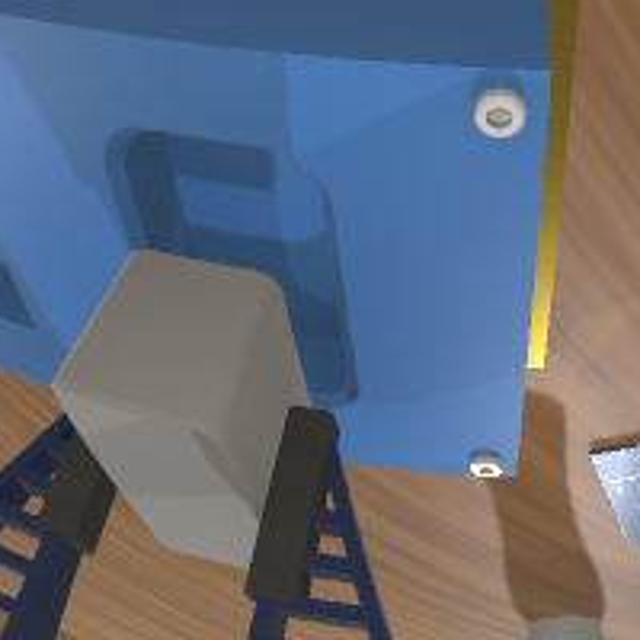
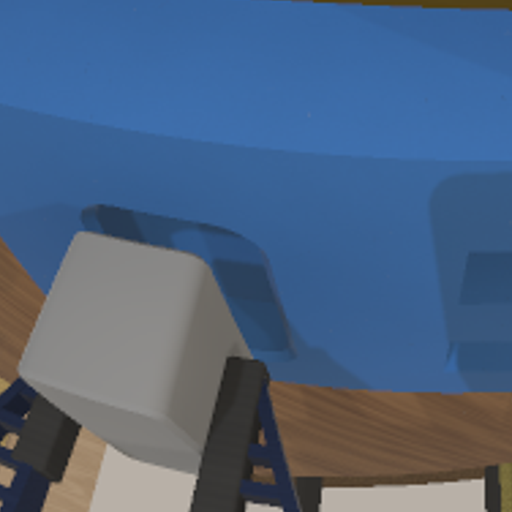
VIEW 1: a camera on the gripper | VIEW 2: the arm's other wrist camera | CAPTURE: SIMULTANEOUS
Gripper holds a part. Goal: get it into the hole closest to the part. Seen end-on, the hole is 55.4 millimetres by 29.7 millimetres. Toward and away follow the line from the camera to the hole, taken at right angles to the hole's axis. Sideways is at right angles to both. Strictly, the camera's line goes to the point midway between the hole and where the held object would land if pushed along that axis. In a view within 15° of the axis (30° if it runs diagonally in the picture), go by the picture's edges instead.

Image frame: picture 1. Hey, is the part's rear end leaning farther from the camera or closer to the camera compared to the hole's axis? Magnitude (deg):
0°
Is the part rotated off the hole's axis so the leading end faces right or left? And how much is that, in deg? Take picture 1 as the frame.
0°
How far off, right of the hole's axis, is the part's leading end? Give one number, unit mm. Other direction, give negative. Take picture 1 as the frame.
3.7
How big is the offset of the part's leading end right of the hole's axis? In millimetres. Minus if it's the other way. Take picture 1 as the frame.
3.7
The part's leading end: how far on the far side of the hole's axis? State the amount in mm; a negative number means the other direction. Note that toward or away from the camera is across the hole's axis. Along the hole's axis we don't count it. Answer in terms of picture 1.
8.5
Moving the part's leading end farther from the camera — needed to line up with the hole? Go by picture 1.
no
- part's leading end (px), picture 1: (235, 364)
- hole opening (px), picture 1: (237, 292)
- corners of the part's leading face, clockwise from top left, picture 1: (134, 246), (274, 273), (322, 449), (208, 427)
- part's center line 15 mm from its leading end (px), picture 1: (205, 441)
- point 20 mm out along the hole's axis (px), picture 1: (193, 394)
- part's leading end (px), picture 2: (176, 310)
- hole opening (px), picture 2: (198, 300)
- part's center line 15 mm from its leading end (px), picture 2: (155, 385)
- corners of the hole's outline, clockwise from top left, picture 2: (79, 204), (250, 236), (292, 362), (165, 340)
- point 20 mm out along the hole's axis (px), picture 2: (173, 392)
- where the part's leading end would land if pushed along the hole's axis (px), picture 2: (186, 277)
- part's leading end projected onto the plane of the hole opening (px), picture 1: (248, 330)
